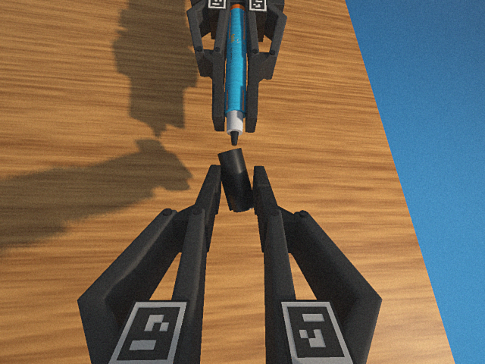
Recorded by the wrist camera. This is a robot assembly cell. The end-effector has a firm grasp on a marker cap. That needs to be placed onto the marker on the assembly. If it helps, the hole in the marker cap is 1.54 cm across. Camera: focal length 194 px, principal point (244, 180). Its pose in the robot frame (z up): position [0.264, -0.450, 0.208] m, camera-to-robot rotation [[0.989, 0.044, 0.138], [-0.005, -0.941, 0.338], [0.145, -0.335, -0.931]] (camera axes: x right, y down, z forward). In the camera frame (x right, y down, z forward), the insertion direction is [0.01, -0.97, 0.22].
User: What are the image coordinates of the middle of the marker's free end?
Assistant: (234, 144)

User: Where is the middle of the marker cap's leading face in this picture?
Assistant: (229, 150)

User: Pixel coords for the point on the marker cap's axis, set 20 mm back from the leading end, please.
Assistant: (235, 175)

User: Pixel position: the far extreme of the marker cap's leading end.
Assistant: (228, 151)

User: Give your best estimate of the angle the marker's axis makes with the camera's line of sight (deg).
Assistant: 67

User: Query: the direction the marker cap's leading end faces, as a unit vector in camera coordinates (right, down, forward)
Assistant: [-0.25, -0.96, -0.12]

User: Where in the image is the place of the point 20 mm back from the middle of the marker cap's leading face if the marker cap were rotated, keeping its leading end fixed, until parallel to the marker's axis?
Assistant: (228, 175)

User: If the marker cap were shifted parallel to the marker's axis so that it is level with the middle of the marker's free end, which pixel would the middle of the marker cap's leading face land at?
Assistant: (229, 141)

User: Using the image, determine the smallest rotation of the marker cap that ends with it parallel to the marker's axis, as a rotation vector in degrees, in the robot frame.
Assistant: [-17, 2, -18]

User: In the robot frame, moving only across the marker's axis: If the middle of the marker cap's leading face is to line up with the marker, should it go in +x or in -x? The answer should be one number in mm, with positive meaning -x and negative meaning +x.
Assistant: -4.2

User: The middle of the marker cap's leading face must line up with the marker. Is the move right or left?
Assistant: Right

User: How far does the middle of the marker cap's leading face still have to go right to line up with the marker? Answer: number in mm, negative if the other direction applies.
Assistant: 3.8

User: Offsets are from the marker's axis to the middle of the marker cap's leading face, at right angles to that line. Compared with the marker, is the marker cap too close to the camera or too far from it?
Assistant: Too close

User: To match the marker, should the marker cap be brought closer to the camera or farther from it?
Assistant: Farther

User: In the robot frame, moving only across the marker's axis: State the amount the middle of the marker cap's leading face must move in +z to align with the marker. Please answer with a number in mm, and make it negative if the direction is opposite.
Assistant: -5.3

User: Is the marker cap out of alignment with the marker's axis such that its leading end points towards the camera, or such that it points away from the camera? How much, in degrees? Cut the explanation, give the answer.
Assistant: 19 deg towards

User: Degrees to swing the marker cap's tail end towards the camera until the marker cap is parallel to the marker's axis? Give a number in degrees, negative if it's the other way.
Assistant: 19

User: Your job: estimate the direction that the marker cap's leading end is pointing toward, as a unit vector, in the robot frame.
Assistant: [-0.31, 0.86, 0.40]

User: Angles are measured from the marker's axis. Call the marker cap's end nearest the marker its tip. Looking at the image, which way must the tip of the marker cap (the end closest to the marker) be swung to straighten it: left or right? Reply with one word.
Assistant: right

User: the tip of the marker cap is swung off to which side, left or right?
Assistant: left
